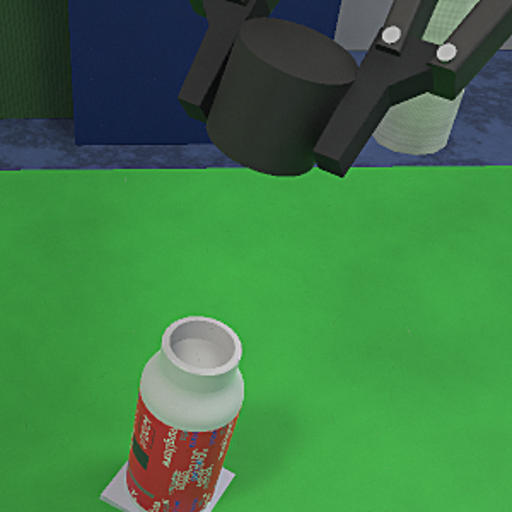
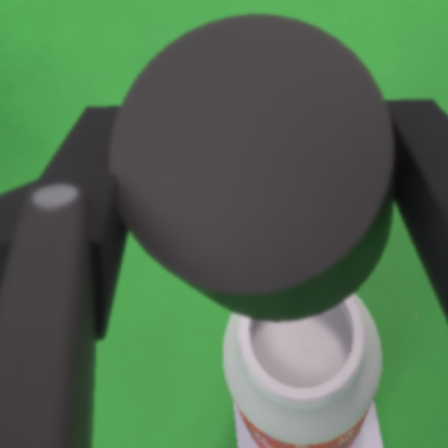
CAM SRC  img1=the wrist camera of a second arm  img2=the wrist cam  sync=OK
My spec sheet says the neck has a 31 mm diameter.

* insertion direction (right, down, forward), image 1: [-0.10, 0.62, 0.78]
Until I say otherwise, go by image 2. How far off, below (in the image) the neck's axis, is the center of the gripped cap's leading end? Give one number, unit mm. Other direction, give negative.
1.0
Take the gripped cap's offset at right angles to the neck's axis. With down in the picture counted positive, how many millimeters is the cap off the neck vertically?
1.0 mm
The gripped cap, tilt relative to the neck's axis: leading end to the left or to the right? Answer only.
right
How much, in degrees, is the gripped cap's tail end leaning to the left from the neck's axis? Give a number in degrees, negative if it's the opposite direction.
6
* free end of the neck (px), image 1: (202, 343)
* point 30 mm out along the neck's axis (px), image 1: (216, 285)
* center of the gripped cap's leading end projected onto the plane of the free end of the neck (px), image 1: (210, 346)
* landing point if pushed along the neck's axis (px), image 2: (288, 334)
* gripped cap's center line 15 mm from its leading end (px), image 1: (280, 95)
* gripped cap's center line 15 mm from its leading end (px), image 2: (263, 171)
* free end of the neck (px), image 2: (301, 330)
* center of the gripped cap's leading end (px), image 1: (260, 142)
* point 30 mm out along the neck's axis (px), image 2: (300, 296)
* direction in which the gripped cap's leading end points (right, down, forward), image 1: [-0.25, 0.63, 0.74]
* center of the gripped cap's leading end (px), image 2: (278, 199)
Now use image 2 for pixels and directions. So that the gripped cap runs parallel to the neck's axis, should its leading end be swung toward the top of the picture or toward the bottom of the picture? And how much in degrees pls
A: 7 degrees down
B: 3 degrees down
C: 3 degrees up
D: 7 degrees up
A
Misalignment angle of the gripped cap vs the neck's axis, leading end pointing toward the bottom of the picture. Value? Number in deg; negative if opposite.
-7
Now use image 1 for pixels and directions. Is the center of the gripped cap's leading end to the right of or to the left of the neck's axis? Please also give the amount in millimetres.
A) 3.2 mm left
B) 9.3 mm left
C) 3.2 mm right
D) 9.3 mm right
C
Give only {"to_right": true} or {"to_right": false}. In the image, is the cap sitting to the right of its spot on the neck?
{"to_right": true}
